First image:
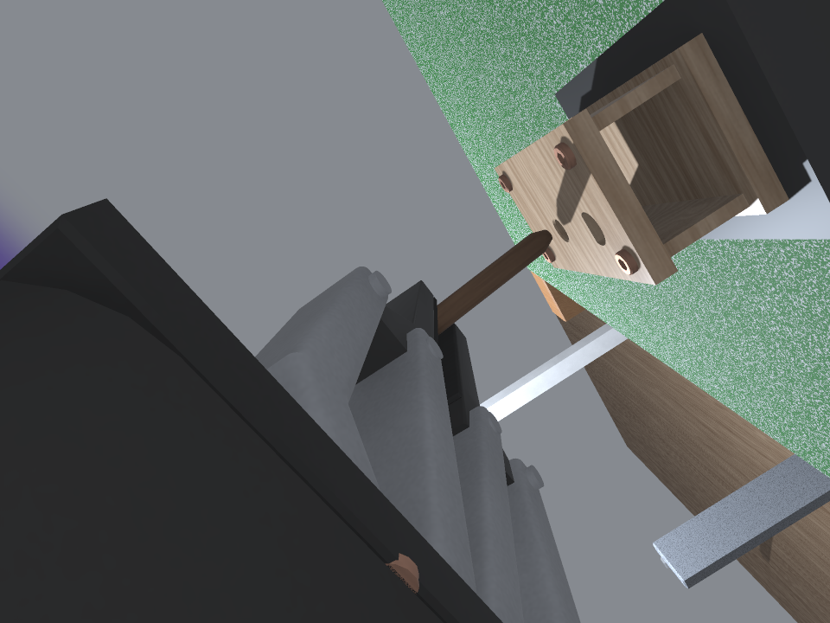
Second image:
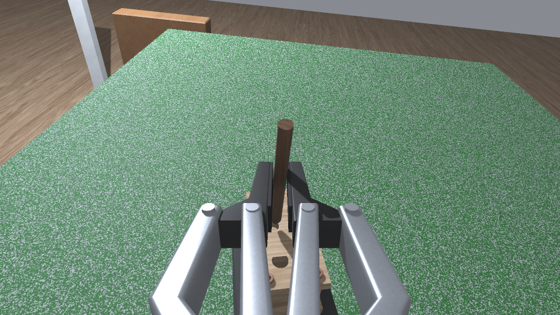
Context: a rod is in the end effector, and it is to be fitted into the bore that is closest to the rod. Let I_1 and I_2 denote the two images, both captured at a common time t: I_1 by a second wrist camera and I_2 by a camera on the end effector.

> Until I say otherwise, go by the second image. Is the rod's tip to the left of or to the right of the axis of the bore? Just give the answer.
Right
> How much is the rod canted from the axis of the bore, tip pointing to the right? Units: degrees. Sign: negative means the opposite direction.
0.1
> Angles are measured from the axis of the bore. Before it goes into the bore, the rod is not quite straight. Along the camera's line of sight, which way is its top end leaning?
Toward the camera
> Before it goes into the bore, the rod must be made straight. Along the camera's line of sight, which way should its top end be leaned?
Away from the camera
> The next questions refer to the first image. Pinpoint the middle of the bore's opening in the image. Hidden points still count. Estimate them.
[560, 230]
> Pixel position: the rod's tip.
[548, 234]
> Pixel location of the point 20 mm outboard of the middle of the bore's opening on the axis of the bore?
[495, 273]
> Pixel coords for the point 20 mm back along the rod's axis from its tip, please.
[488, 280]
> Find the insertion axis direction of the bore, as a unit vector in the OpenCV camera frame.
[0.84, -0.54, -0.03]
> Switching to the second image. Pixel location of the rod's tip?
[275, 221]
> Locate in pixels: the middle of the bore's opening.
[273, 225]
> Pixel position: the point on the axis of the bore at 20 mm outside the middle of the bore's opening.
[276, 200]
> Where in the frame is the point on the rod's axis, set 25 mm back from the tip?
[278, 196]
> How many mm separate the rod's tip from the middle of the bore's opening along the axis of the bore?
3.3 mm
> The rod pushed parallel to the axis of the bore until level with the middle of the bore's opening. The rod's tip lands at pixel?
[275, 225]
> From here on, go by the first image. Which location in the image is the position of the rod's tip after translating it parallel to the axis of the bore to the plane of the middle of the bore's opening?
[558, 227]
